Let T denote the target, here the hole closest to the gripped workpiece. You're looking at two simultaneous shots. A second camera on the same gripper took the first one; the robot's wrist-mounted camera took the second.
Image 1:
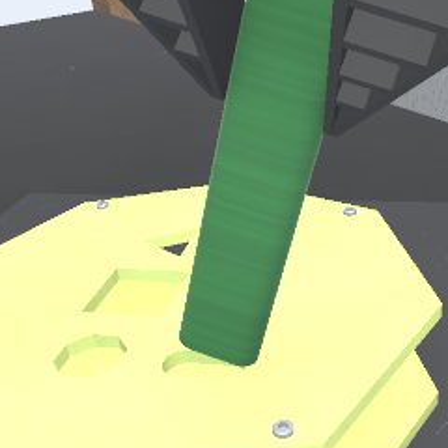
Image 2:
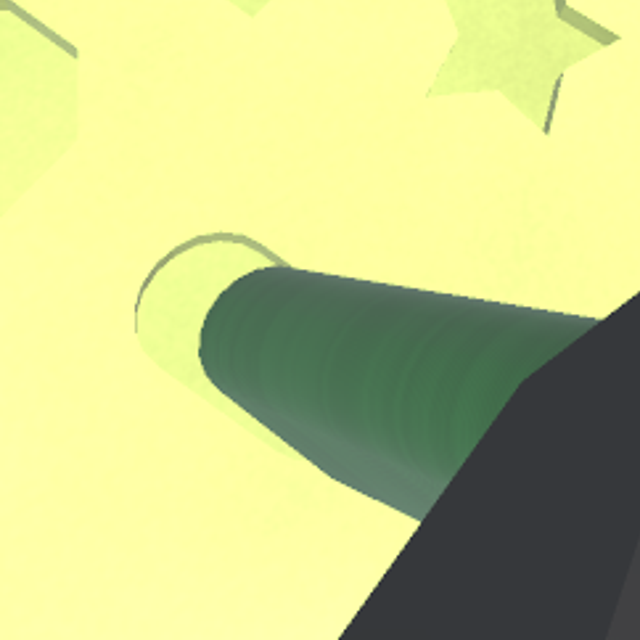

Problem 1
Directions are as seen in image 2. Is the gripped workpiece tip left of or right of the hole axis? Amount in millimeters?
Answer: Right, 3.9 mm

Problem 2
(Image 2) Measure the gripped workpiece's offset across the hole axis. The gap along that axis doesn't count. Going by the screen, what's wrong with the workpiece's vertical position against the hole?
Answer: It's low

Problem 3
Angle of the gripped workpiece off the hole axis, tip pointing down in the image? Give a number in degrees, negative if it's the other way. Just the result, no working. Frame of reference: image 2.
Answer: -10

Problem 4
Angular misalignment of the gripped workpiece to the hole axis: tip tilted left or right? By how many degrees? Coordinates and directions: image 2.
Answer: Left, 15 degrees

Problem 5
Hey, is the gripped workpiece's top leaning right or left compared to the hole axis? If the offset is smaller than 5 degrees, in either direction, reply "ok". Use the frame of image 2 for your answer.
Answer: Right

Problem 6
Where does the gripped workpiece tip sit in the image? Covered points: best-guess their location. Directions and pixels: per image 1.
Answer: (218, 345)

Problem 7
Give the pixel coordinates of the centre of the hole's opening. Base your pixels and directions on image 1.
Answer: (203, 364)

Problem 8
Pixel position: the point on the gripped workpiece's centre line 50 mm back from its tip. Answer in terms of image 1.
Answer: (265, 154)

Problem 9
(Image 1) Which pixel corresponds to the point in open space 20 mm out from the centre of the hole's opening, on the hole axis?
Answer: (191, 293)

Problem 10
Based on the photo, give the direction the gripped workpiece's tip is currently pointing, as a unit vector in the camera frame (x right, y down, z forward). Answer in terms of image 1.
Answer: [-0.23, 0.80, 0.55]

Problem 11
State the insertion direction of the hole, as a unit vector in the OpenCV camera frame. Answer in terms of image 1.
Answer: [0.08, 0.87, 0.49]

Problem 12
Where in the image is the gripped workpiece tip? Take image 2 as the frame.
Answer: (321, 376)

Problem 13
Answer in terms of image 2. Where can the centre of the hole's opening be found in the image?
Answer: (268, 344)

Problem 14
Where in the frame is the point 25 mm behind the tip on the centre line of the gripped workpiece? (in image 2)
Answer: (451, 420)

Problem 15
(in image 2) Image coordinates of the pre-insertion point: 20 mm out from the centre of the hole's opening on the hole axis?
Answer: (281, 308)

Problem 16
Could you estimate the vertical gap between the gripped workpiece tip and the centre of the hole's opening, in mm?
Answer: 6.2 mm

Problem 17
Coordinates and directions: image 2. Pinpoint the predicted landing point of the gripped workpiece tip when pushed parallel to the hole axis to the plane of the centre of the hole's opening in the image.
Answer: (315, 384)

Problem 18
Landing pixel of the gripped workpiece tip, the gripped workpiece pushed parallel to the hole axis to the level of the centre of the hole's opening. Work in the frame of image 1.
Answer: (222, 366)
